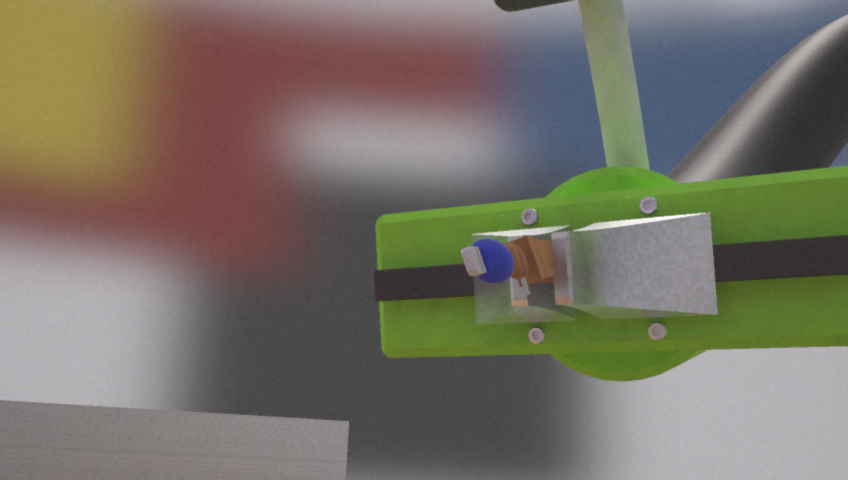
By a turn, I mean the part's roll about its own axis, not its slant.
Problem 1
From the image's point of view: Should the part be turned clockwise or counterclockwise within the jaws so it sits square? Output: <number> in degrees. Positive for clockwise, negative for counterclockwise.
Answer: 16
